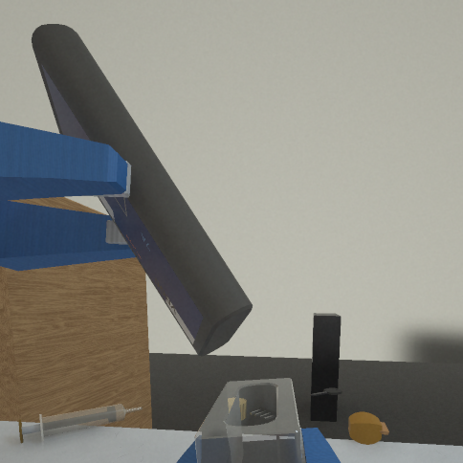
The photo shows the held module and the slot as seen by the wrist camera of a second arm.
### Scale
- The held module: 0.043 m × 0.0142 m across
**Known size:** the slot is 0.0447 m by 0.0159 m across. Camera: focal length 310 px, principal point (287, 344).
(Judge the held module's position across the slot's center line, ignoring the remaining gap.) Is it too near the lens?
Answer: Yes
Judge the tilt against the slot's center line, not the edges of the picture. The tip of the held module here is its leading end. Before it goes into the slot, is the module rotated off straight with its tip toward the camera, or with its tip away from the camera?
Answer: It's rotated with its tip toward the camera.
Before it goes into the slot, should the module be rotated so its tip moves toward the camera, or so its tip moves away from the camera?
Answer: It should be rotated so its tip moves away from the camera.
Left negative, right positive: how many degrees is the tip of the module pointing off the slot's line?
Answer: 28°
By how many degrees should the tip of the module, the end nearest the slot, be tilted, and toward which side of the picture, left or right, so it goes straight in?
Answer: 28° to the left
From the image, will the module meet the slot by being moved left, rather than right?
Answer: No
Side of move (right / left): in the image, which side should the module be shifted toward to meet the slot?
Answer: Right
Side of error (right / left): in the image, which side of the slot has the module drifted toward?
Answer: Left
